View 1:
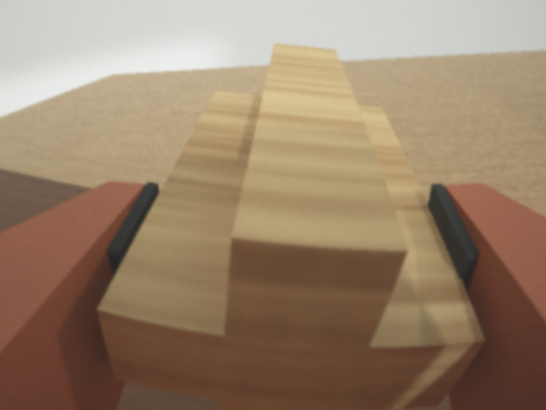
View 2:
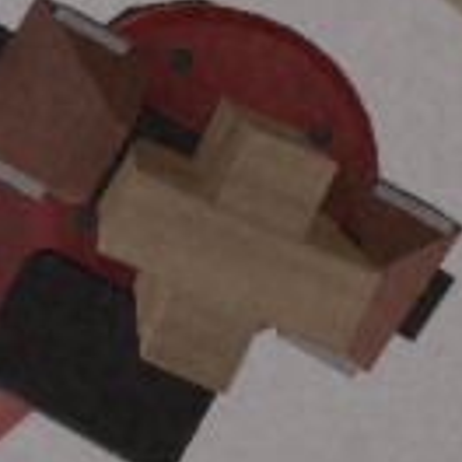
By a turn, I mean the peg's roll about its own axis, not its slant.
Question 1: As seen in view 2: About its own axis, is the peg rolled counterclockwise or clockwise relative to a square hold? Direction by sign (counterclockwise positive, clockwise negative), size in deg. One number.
6.3

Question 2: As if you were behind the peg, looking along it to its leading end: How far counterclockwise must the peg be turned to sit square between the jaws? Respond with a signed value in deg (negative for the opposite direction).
6.3
